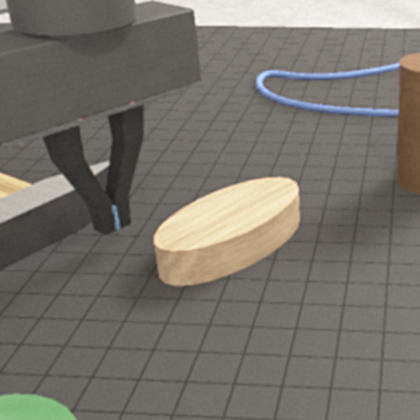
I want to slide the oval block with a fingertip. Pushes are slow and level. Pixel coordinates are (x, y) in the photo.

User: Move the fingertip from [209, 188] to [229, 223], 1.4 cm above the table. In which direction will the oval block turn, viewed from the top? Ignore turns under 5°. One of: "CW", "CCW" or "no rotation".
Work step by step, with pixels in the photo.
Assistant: In the photo, it goes mostly down.
The center of mass is at [231, 227].
The push's line passes through the center of mass.
Pushing down, through the center of mass, slides it with almost no turn.
Answer: no rotation
